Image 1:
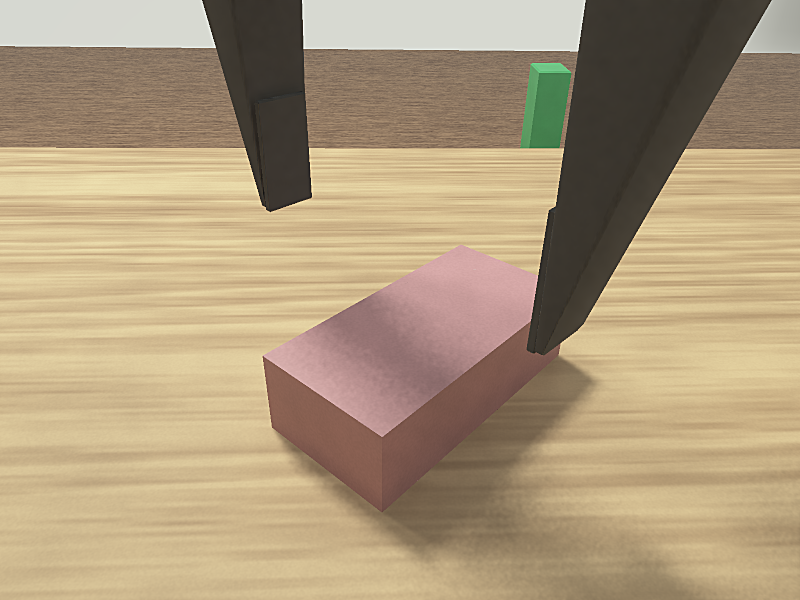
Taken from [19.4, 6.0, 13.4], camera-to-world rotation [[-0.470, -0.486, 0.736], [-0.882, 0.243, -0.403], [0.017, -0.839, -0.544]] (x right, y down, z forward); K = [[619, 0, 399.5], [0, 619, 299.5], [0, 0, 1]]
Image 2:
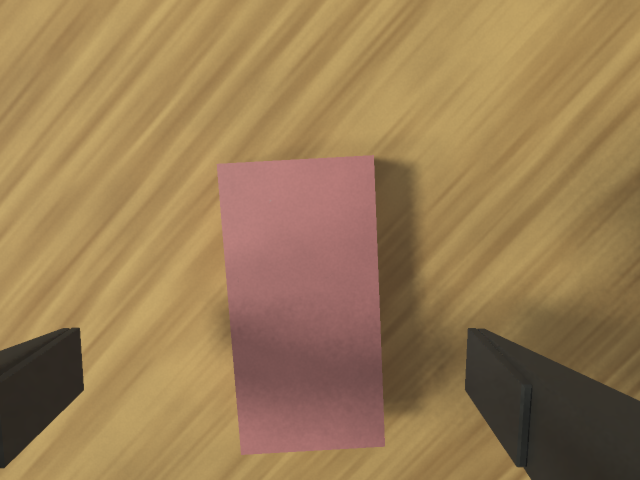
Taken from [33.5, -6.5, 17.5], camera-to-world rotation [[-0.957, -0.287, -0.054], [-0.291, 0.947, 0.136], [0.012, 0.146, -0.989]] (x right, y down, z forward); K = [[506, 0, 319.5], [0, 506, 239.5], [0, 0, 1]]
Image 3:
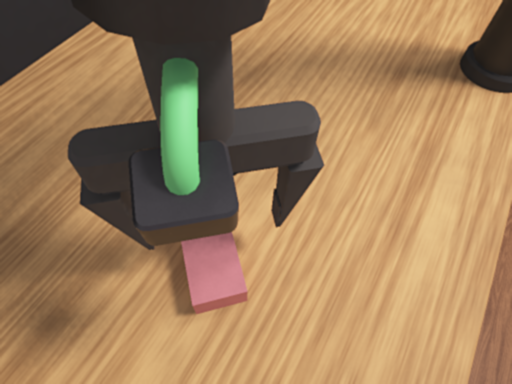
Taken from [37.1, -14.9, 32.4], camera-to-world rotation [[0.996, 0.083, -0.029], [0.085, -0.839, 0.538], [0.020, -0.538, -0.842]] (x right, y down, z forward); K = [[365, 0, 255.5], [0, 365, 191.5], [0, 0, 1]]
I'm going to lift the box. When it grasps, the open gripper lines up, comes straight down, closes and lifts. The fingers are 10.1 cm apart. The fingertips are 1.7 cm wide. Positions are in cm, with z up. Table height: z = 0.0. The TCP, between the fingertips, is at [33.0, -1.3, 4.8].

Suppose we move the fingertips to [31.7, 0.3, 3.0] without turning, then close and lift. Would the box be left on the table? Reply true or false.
true
